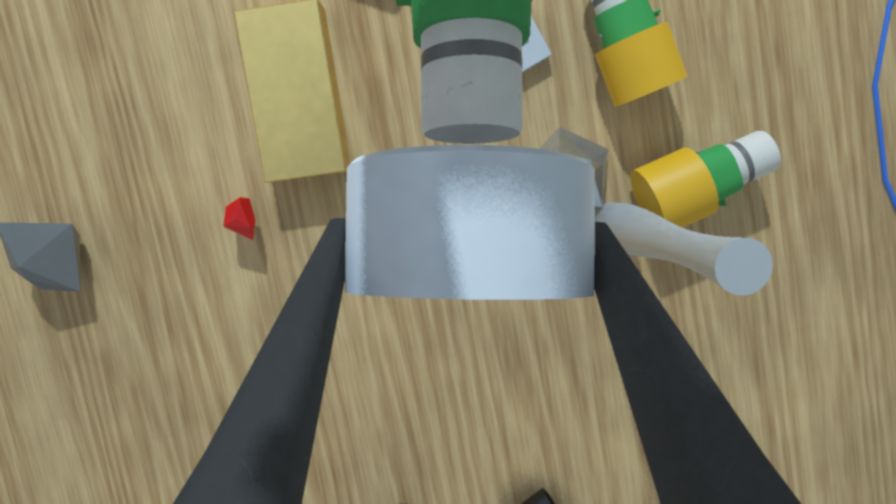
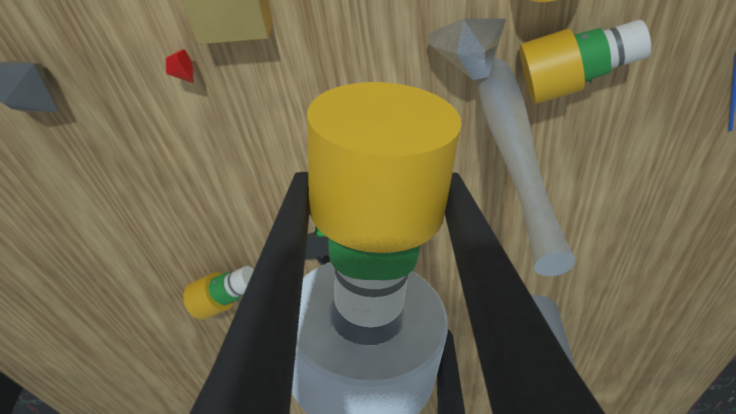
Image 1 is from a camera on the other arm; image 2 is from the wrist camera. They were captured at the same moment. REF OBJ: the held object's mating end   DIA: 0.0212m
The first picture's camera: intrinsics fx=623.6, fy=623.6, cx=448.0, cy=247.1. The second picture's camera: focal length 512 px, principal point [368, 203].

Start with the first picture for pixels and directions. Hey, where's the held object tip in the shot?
[471, 134]
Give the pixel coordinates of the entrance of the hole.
[470, 166]
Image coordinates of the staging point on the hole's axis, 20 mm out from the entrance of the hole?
[471, 72]
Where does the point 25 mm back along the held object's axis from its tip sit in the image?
[471, 16]
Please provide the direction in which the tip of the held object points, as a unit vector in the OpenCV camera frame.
[0.01, 1.00, -0.03]
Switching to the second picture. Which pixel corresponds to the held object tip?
[369, 300]
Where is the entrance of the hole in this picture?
[366, 314]
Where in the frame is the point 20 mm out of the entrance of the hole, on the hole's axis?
[371, 268]
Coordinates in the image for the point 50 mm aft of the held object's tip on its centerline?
[380, 162]
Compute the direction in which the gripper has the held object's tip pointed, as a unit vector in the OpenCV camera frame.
[-0.05, 0.79, 0.61]
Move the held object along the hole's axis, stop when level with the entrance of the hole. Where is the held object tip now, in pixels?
[367, 315]
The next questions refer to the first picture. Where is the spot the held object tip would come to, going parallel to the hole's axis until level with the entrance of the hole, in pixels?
[471, 166]
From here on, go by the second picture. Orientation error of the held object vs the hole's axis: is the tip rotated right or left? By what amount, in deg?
right, 1°
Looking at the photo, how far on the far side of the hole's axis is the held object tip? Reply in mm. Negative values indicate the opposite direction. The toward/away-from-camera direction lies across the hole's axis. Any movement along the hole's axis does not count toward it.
-0.4
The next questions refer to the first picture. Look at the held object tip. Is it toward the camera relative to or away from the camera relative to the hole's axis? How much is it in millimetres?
toward, 0.4 mm
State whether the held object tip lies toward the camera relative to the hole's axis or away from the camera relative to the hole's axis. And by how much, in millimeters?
toward, 0.4 mm
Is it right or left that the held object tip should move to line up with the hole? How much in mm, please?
left, 0.2 mm
